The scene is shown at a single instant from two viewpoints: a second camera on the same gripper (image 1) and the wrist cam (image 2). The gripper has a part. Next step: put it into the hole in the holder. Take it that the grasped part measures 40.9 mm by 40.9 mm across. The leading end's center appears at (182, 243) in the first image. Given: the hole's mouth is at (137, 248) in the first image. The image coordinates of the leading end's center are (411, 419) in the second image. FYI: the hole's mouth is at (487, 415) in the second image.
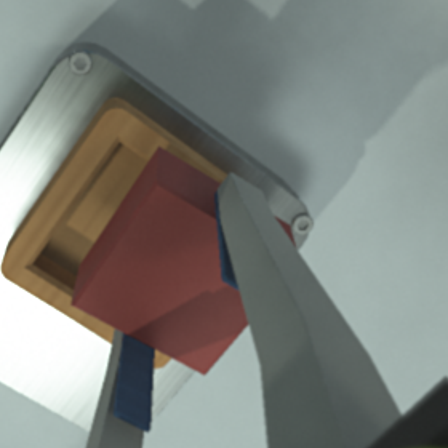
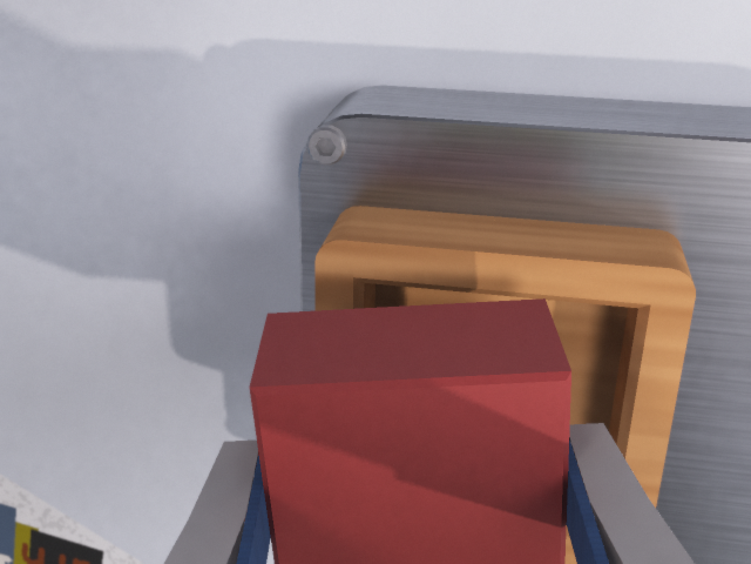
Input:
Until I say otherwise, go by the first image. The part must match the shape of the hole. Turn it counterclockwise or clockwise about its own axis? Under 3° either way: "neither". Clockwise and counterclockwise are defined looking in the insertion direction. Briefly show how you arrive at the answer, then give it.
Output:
Across its leading end, its midline runs from (120, 208) to (241, 277)
Matched to the hole, that would run from (123, 203) to (238, 281)
So it's rolled about 5° counterclockwise
Answer: clockwise

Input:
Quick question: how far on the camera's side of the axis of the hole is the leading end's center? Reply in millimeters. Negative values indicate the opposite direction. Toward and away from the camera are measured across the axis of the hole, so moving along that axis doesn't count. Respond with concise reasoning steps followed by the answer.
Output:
The first image: leading end at (182, 243), hole at (137, 248)
The second image: leading end at (411, 419), hole at (487, 415)
Let g be the gap along the axis, d the offset away from the first image's camera, and s the offset to the right in the first image
s ≈ 12.5 mm
In the first image it looks 0.4 mm out along the axis: 0.36 g + 0.93 d - 0.07 s = 0.4
In the second image it looks 2.2 mm out along the axis: 0.55 g - 0.63 d - 0.55 s = 2.2
Solving: g = 12.5 mm, d = -3.5 mm
Answer: 3.5

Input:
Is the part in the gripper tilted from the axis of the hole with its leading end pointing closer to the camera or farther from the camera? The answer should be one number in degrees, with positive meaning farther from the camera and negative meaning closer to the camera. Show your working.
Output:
If it were straight, the part would be seen about 22° from end-on
It's seen about 28° from end-on
Its back end leans 28 - 22 = 6° farther from the camera, so its leading end points closer to the camera
Answer: -6

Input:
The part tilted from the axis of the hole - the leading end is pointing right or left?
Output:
right
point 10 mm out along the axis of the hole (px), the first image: (139, 261)
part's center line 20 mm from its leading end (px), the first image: (182, 282)
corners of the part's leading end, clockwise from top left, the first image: (159, 149), (285, 224), (202, 326), (84, 262)
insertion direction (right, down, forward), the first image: [-0.04, -0.41, 0.91]
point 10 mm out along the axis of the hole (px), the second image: (484, 449)
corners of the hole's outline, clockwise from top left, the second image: (362, 286), (639, 312), (603, 534), (359, 502)
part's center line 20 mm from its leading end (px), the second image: (416, 501)
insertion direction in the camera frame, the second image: [0.17, -0.42, 0.89]
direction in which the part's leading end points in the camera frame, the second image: [0.01, -0.43, 0.90]
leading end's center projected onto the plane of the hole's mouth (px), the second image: (421, 378)
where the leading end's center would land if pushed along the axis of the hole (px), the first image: (177, 228)
